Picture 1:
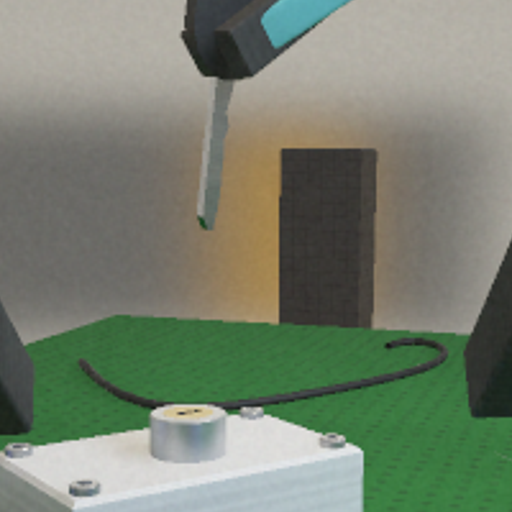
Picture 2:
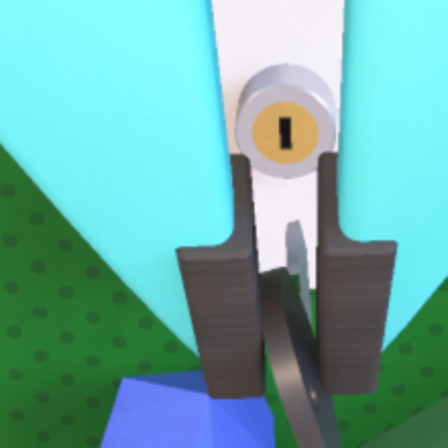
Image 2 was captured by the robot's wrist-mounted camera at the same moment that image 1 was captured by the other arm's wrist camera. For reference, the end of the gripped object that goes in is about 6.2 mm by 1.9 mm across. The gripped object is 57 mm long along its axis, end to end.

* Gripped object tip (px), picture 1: (207, 229)
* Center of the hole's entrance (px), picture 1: (188, 412)
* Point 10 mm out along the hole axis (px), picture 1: (187, 371)
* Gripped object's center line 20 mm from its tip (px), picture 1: (216, 140)
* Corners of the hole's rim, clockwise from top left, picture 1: (174, 413), (197, 409), (201, 411), (178, 415)
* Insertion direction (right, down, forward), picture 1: [-0.01, 0.97, 0.26]
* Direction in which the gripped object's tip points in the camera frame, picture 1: [-0.12, 0.96, 0.23]
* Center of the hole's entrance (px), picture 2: (285, 133)
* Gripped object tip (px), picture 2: (294, 226)
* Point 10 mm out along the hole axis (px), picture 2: (283, 157)
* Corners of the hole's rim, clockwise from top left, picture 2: (278, 116), (290, 116), (291, 149), (280, 149)
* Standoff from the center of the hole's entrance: 43.3 mm
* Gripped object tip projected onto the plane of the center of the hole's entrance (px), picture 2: (301, 111)
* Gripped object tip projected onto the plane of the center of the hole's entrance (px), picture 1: (209, 412)

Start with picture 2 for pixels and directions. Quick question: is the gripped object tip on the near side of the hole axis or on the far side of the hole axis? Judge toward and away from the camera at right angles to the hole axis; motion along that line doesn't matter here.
Near side

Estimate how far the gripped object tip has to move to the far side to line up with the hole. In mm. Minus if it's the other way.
+4.5

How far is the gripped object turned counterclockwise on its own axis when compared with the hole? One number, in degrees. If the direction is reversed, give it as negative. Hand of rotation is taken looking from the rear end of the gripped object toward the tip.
+16.1

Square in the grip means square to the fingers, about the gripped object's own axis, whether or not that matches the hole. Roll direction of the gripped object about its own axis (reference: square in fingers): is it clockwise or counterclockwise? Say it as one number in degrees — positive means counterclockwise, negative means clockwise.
+16.0

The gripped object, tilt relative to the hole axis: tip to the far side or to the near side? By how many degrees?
6.3° to the far side

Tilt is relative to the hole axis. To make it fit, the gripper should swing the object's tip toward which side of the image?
Right

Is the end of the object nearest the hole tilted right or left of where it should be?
left
